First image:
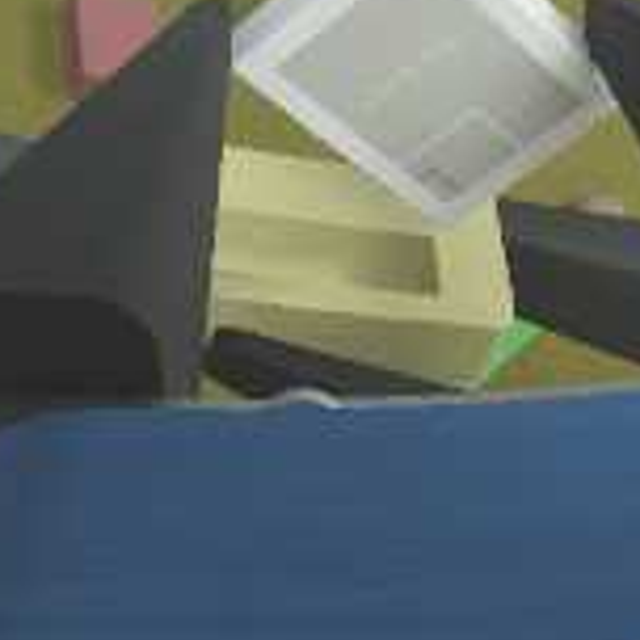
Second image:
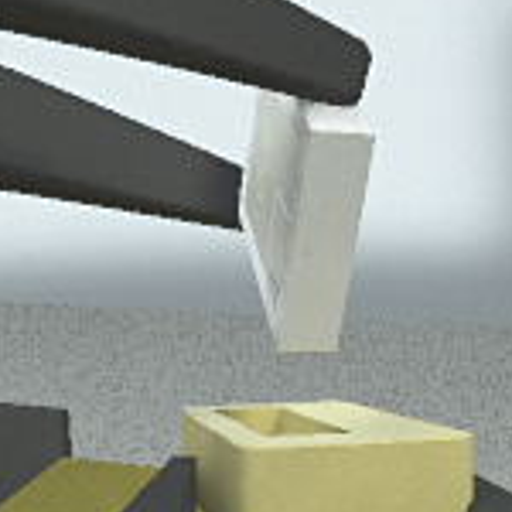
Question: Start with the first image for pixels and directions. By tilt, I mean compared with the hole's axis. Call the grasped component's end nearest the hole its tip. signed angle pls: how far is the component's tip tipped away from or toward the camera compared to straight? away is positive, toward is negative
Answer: -11.5°

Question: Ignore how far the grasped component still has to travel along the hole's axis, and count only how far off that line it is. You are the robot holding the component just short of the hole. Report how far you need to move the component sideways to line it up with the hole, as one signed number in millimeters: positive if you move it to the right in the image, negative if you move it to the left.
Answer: -2.1 mm

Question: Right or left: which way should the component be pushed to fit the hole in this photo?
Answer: It should be pushed to the left.

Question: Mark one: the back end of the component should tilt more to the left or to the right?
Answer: left

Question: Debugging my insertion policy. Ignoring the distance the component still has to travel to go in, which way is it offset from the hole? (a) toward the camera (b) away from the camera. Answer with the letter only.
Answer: b

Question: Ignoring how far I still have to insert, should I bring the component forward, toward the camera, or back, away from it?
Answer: I should bring it forward.
